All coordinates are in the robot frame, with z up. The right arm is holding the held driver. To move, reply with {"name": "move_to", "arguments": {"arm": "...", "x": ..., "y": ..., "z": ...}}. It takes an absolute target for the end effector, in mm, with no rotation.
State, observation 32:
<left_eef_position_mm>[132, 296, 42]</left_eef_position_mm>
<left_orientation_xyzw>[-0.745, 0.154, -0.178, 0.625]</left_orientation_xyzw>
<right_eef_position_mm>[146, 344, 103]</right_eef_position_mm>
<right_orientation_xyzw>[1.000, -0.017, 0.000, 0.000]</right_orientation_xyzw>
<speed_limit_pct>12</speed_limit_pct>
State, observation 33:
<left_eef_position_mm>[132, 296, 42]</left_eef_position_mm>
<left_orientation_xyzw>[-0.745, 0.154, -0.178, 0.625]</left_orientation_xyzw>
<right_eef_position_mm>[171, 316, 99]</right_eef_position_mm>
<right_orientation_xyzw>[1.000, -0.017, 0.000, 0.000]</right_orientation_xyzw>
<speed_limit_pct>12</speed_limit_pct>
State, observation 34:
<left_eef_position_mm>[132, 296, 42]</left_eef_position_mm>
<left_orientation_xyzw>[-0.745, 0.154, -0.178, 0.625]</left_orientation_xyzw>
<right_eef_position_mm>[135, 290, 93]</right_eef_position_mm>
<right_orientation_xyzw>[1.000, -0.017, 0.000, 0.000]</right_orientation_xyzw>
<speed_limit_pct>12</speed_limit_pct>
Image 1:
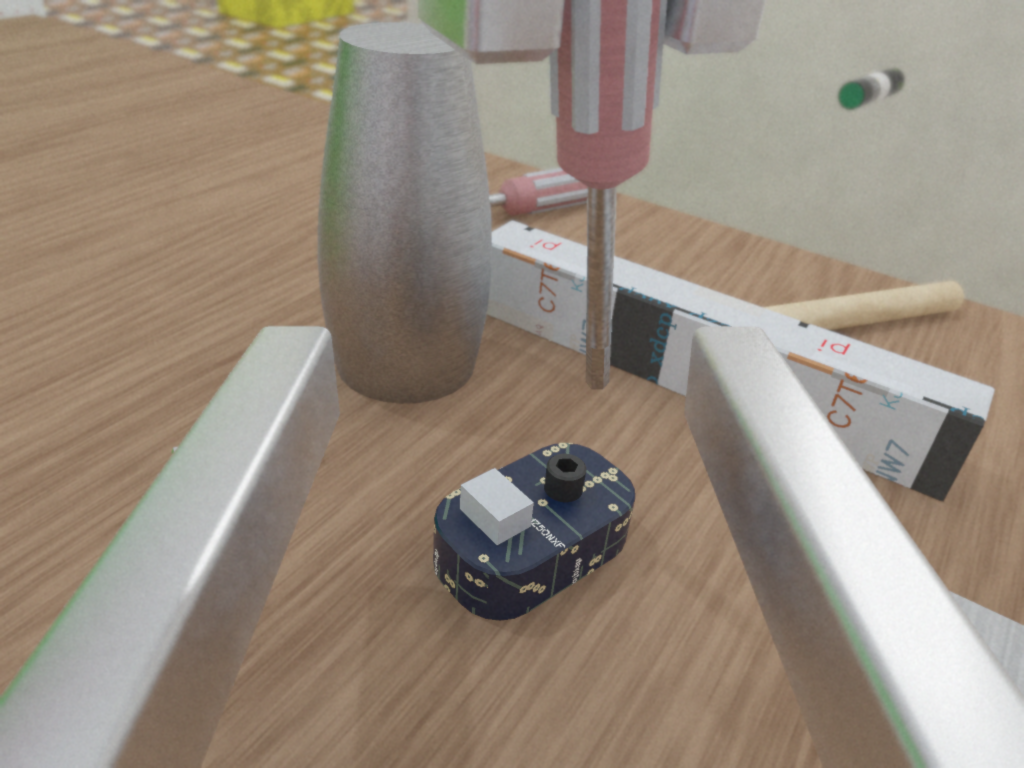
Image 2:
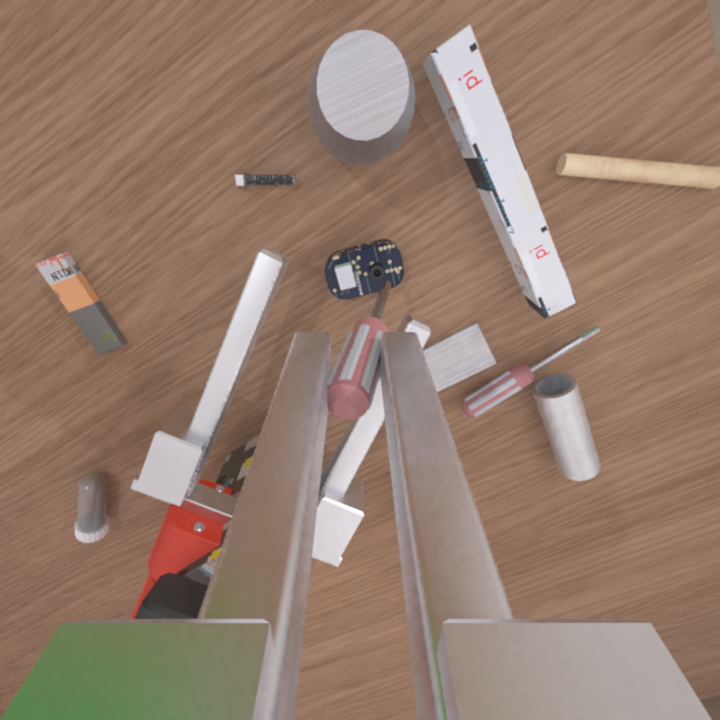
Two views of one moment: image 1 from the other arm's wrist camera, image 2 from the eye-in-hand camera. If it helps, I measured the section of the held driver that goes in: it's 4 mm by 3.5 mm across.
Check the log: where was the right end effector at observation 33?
[171, 316, 99]
